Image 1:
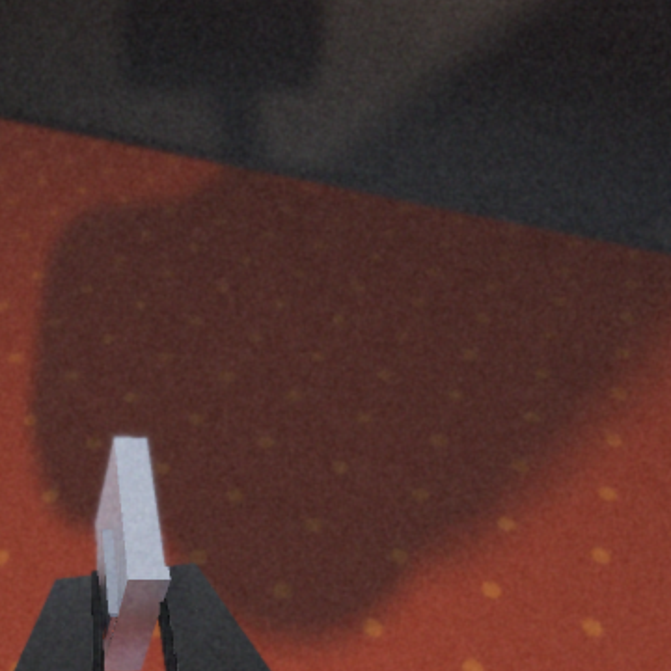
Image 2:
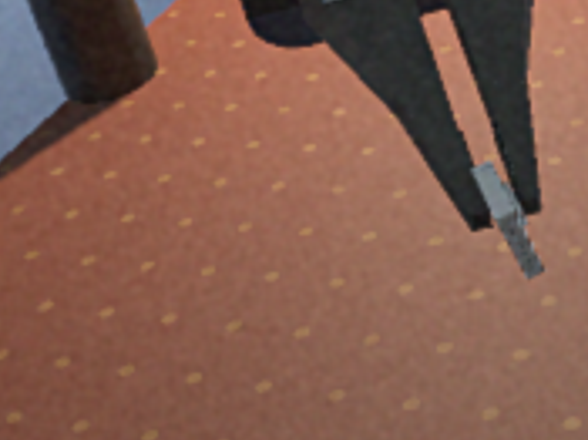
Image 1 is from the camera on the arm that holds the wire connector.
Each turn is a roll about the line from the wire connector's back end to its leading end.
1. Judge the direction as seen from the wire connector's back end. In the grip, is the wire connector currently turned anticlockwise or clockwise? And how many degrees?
clockwise, 12°
